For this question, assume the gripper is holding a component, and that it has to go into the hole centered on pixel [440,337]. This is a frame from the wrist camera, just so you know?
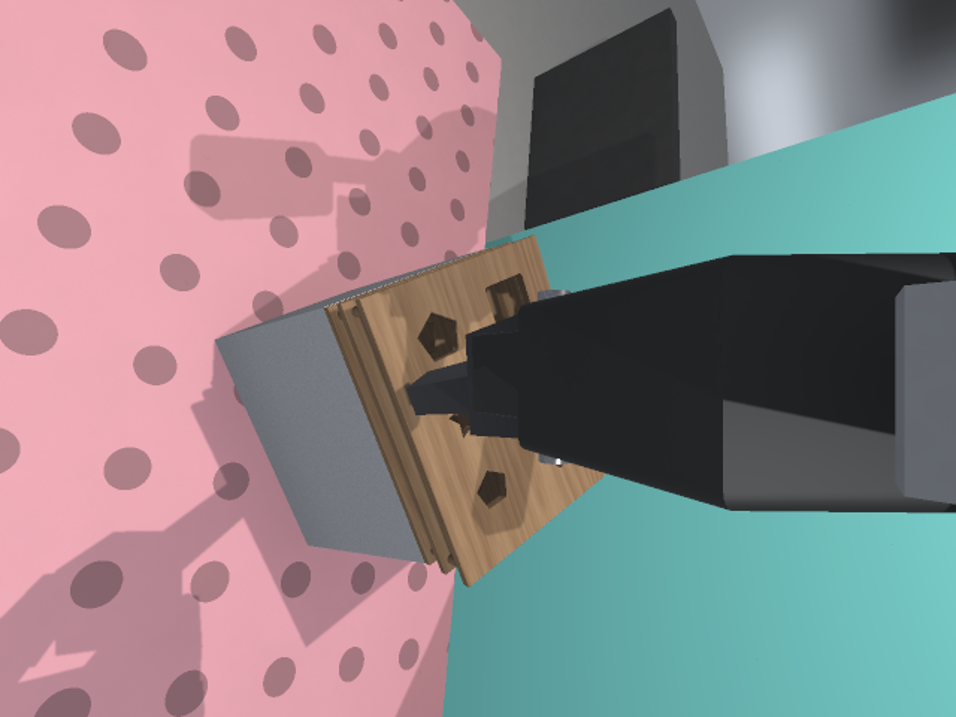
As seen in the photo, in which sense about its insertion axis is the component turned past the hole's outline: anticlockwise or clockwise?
clockwise
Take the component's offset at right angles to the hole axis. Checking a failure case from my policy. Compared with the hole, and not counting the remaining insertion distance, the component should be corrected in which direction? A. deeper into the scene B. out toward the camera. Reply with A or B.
A
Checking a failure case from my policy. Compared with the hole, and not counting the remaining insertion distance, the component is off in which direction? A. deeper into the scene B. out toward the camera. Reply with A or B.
B
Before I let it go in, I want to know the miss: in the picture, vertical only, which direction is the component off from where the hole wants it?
Down
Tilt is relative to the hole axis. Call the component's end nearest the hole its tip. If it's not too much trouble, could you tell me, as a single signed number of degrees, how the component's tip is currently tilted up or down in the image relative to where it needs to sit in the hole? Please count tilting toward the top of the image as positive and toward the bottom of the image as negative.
-5°
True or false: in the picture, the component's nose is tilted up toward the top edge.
False
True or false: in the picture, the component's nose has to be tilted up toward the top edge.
True
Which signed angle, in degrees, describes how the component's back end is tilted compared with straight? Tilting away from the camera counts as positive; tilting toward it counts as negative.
-13°
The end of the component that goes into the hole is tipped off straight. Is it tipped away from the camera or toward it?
away
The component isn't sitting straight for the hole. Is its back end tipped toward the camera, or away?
Toward
